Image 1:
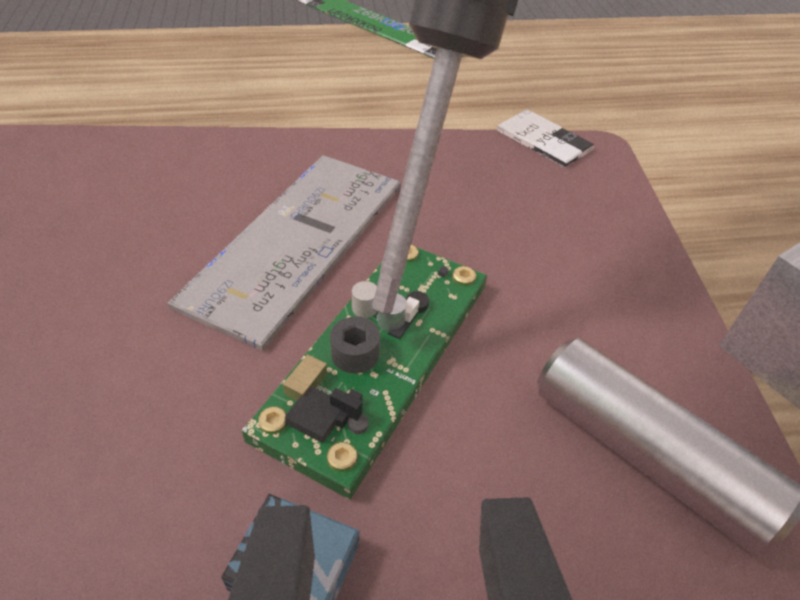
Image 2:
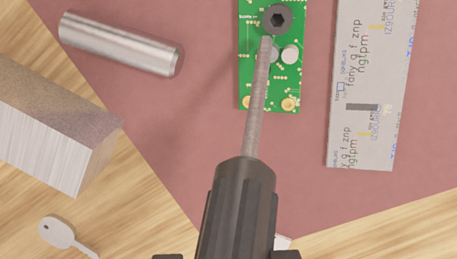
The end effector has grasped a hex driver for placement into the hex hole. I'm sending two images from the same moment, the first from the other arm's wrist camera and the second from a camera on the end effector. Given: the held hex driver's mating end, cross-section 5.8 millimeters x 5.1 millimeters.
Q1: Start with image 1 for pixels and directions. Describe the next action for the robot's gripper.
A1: Tilt the hex driver's back end 13° to the left and 25° toward the viewer, pivoting on its tip. Shift the hex driver 7 mm to the left and 4 mm toward the viewer. Then slide it straight in.
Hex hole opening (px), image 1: (355, 335)
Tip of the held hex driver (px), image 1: (381, 309)
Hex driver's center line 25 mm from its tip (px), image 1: (406, 217)
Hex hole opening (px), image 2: (277, 20)
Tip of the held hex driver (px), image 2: (266, 39)
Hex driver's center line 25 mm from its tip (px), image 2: (259, 82)
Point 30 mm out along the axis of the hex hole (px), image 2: (268, 35)
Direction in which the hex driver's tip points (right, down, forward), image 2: [0.16, -0.80, 0.57]
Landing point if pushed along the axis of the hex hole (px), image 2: (267, 37)
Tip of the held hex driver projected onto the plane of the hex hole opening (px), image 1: (381, 322)
